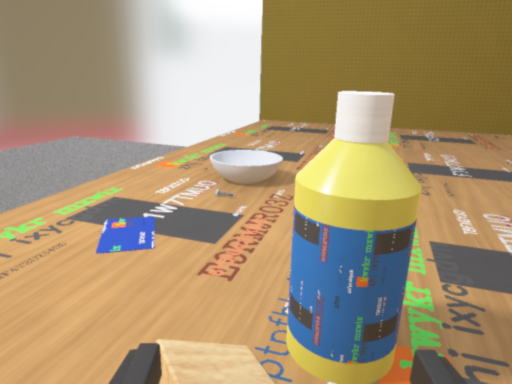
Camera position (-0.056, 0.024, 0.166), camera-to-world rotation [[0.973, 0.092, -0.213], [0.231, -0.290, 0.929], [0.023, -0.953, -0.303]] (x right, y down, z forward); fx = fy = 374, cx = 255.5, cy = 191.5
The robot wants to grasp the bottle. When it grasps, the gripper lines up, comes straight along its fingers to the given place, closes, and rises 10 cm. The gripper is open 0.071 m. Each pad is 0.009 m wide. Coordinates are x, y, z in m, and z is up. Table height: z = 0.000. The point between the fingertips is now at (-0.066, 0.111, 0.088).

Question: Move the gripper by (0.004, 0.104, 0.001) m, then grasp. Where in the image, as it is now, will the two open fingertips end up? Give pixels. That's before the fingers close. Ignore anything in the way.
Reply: (257, 223) and (389, 226)

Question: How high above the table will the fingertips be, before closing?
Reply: 0.089 m

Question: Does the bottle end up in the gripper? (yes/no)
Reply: no

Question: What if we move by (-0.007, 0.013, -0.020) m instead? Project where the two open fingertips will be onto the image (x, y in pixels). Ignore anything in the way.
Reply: (163, 377) and (374, 382)
